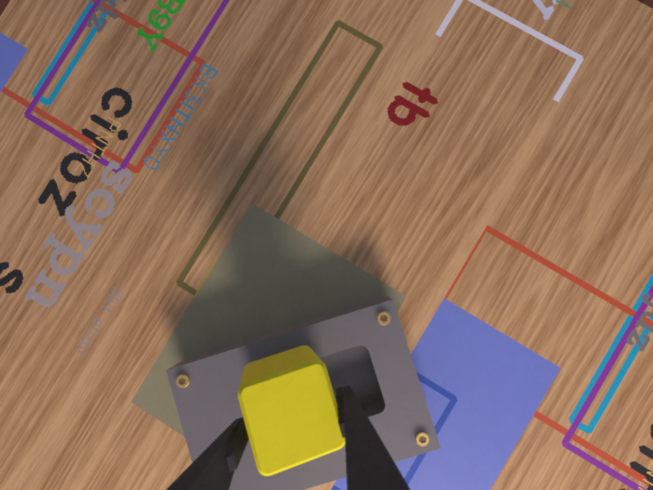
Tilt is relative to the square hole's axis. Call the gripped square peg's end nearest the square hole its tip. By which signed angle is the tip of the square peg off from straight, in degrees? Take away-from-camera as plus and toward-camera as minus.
+6°
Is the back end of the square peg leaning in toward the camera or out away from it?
toward
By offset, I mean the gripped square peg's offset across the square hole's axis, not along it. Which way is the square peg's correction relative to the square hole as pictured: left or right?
Right
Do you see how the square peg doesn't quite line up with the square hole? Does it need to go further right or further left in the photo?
It needs to go further right.
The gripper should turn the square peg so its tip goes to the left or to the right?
So the tip goes to the right.
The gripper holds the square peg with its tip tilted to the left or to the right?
The tip is tilted to the left.
